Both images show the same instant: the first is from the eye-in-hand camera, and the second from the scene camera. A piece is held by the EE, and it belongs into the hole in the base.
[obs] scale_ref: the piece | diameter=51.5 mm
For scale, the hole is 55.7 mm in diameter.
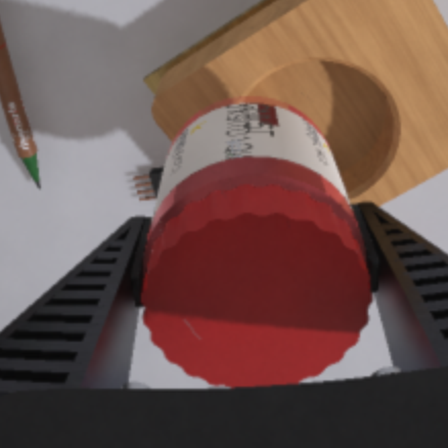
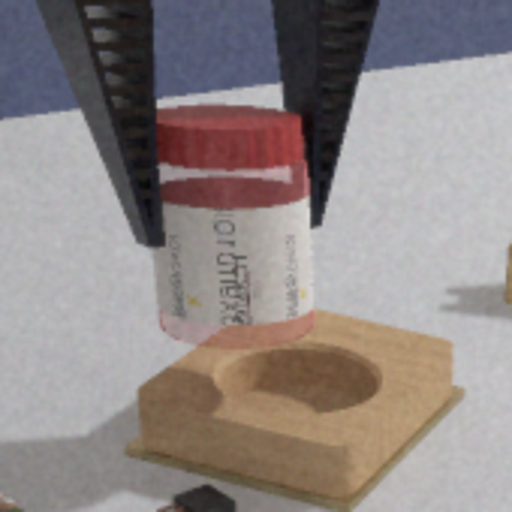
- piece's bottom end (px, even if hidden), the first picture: (249, 172)
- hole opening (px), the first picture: (315, 138)
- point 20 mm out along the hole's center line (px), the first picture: (320, 170)
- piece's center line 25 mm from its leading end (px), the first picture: (251, 212)
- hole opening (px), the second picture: (298, 376)
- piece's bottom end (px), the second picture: (238, 328)
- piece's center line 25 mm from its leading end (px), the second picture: (232, 253)
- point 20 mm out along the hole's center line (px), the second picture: (297, 323)
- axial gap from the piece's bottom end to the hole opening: 21.9 mm
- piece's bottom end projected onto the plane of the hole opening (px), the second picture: (241, 388)
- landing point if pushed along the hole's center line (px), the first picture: (249, 137)
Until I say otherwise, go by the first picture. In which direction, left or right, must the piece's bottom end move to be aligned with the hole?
right
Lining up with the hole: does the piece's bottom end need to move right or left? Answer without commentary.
right
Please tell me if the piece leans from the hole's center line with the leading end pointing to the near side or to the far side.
far side
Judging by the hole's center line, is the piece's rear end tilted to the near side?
yes
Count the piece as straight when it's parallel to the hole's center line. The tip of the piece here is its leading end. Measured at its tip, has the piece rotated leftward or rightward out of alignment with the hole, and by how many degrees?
Leftward, 3°
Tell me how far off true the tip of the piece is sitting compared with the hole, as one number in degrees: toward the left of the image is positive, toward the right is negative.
3°
